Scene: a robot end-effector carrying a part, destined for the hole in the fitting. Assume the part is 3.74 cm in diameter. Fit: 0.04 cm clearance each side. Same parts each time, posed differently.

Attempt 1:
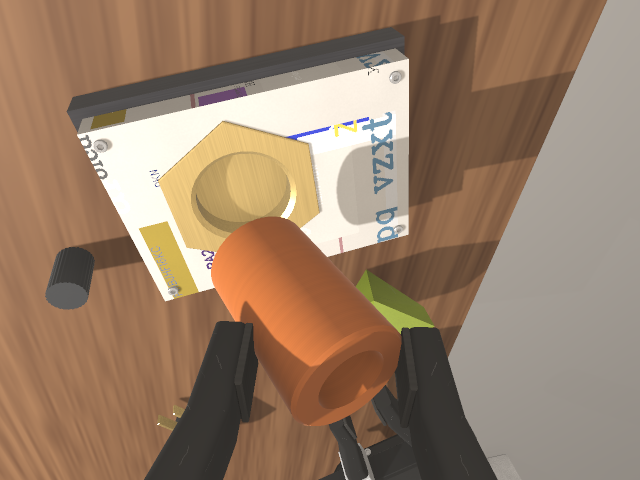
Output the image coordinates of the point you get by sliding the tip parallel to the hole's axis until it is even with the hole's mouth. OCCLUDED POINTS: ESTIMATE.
[249, 214]

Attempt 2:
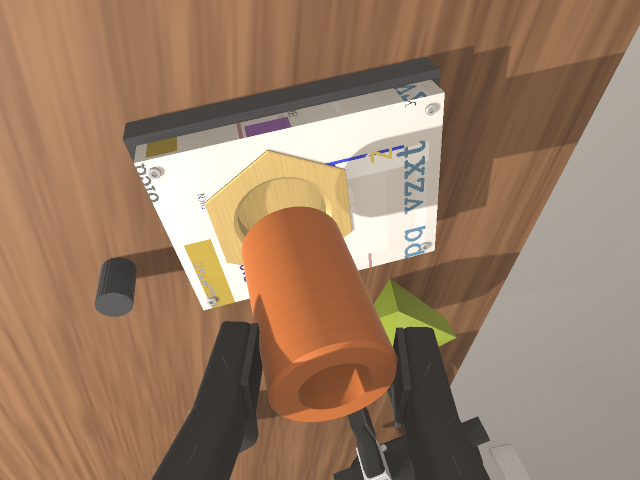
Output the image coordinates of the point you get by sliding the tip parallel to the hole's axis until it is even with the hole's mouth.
[280, 204]

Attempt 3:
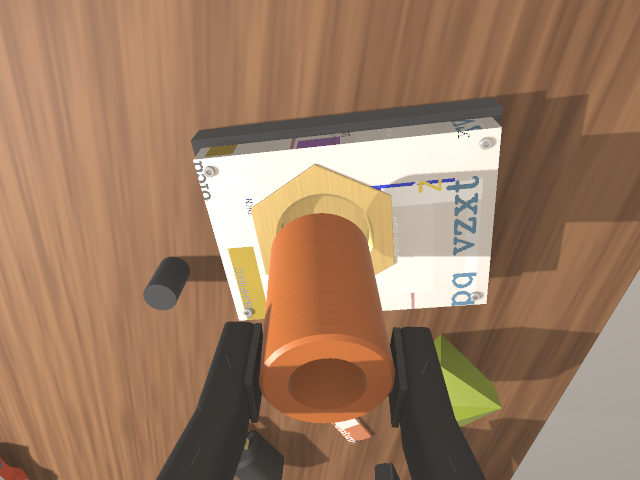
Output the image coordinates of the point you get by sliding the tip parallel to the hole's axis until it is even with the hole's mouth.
[322, 224]

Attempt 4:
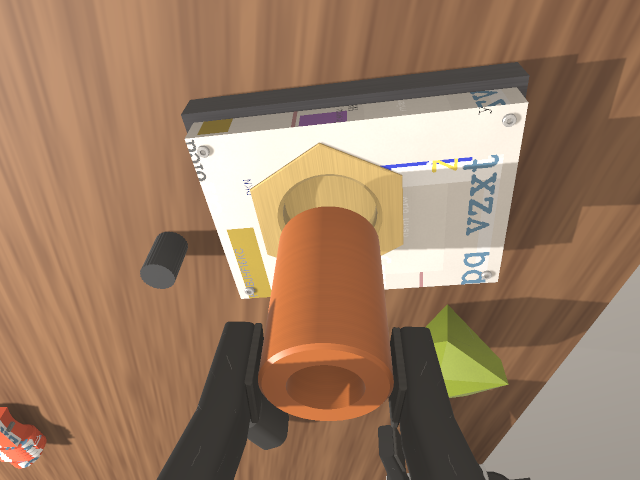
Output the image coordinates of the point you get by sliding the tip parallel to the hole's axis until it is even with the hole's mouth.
[329, 219]

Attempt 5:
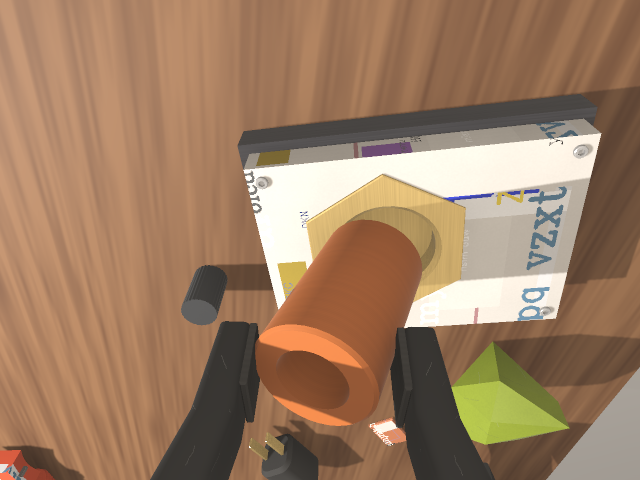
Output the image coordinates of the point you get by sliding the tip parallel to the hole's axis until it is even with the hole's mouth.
[371, 252]

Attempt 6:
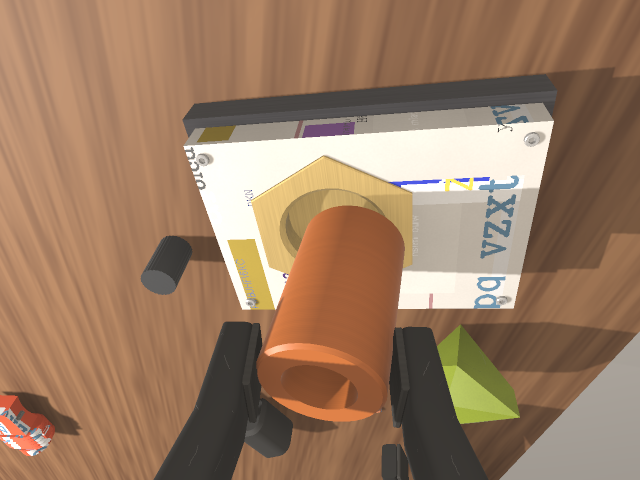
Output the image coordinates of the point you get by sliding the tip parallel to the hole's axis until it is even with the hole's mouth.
[354, 236]

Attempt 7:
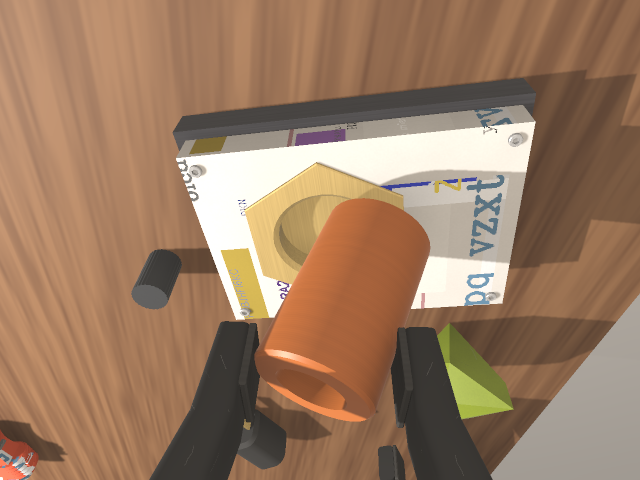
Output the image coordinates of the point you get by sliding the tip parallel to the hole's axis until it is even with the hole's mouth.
[375, 219]

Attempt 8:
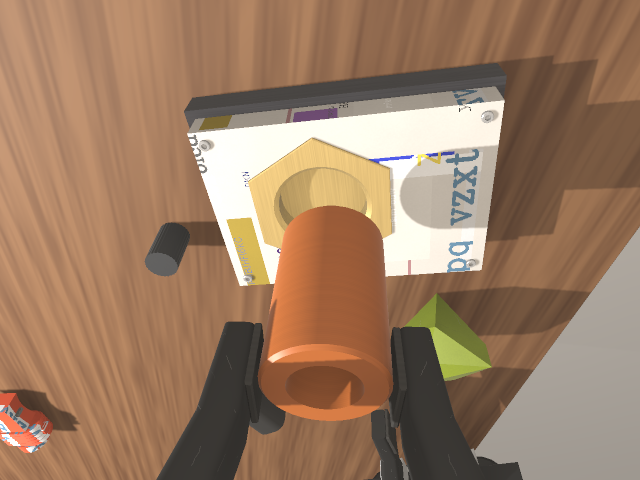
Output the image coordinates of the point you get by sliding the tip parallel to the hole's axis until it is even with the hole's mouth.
[333, 200]
